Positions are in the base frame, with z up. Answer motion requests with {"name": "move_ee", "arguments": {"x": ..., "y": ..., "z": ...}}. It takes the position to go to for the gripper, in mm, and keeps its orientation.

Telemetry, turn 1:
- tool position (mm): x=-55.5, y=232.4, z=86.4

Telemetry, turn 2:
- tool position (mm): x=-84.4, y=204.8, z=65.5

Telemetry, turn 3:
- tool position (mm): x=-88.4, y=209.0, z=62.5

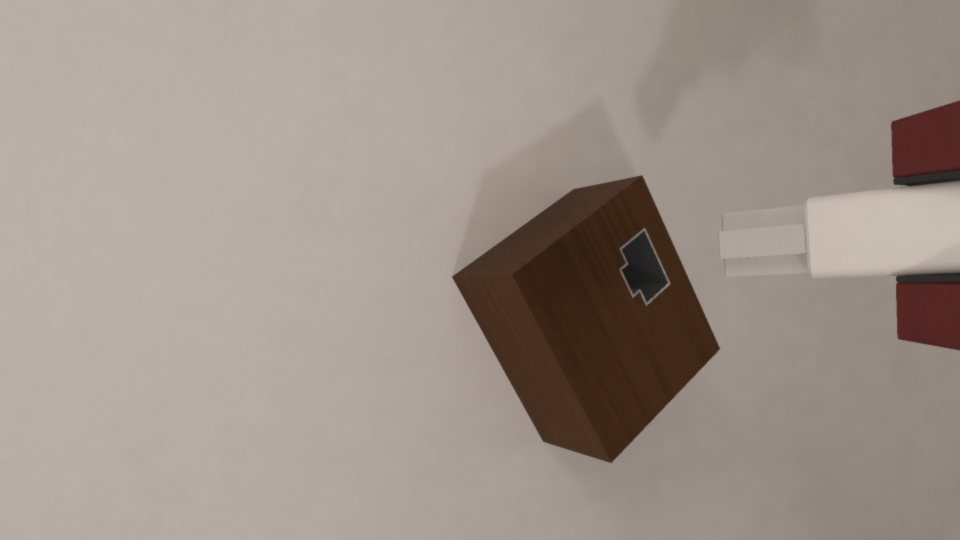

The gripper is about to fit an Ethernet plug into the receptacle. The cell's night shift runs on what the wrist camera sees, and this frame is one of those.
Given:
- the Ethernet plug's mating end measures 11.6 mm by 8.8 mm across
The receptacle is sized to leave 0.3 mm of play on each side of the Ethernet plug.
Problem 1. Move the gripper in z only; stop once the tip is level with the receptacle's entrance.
{"name": "move_ee", "arguments": {"x": -88.4, "y": 209.0, "z": 49.6}}

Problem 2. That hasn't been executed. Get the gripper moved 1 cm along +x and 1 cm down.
{"name": "move_ee", "arguments": {"x": -78.4, "y": 209.0, "z": 52.5}}

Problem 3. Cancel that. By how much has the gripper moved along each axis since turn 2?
x=-4.0, y=4.2, z=-3.0
